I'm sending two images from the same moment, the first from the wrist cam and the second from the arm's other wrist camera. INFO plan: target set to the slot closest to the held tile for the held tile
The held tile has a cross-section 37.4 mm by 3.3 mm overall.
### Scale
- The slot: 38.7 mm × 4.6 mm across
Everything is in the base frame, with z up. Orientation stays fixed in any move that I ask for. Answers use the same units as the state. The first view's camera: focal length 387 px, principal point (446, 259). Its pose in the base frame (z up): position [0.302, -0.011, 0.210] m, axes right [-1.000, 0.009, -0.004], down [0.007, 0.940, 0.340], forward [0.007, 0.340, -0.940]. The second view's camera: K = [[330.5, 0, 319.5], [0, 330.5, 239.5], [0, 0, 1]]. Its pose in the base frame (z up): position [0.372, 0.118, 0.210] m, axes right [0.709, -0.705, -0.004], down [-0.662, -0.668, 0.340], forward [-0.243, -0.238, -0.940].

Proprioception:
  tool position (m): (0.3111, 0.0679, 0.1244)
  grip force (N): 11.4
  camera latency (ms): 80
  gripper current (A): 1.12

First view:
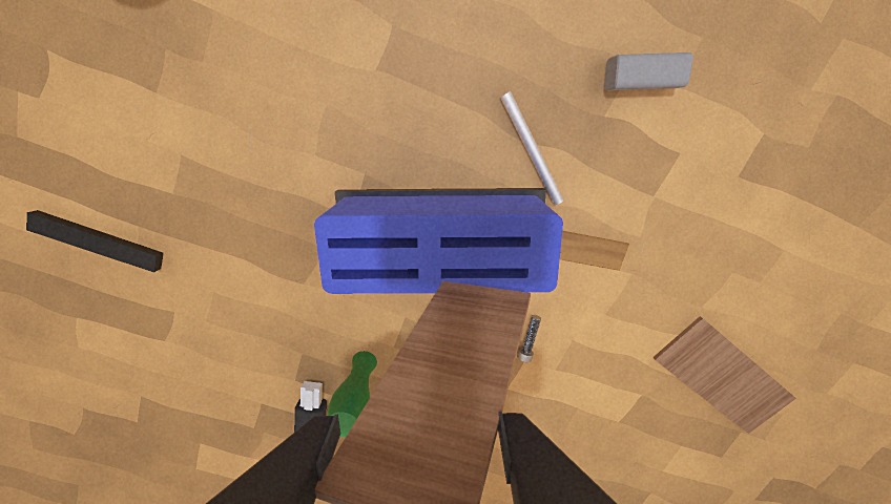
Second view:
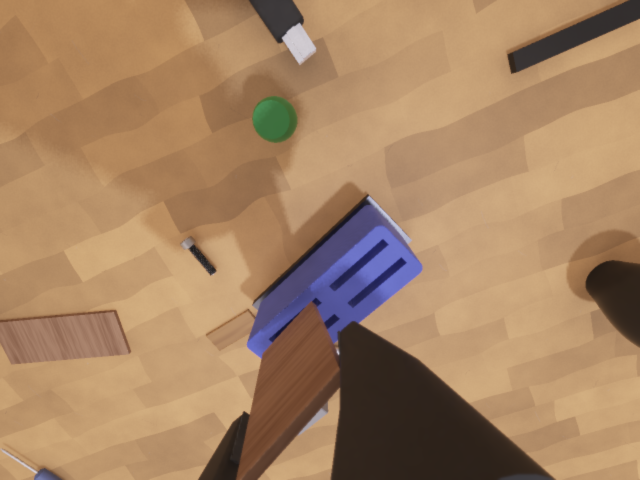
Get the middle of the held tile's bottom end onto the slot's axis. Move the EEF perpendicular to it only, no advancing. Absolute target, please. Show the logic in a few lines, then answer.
Now at (0.3111, 0.0679, 0.1244)
Move by (-0.0005, -0.0031, 0.0000)
x: 0.3111 - 0.0005 = 0.3106
y: 0.0679 - 0.0031 = 0.0648
z: 0.1244 + 0.0000 = 0.1244
=> (0.3106, 0.0648, 0.1244)

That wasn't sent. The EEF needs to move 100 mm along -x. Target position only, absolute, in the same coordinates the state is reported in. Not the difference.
(0.2111, 0.0679, 0.1244)

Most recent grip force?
11.4 N
